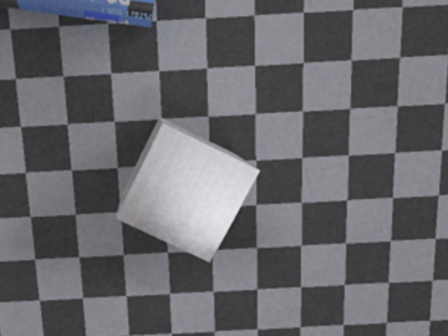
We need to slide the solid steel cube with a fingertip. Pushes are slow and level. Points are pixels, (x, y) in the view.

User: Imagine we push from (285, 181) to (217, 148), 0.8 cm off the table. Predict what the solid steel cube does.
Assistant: It slides, and turns counterclockwise by about 40° (seen from above).
